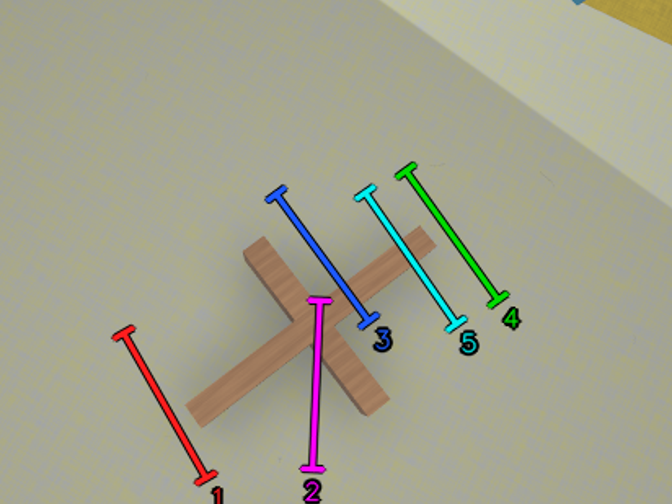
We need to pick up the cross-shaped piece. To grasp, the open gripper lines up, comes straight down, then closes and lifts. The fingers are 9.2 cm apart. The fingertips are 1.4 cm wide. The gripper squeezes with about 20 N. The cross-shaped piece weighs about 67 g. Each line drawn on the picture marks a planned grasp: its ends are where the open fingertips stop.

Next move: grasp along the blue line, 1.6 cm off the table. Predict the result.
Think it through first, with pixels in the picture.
Open fingertips: [276, 194] and [368, 320]
Way in: clear.
The fingers overlap it by 1.2 cm from their tips.
Width at the pads: 1.9 cm
Once gripped, the pads press on it head-on.
Weight: about 67 g
Center of mass: [312, 325], 2.7 cm horizontally from the middle of where it's gripped
The pads can hold that.
Answer: It's held firmly, and lifts cleanly.
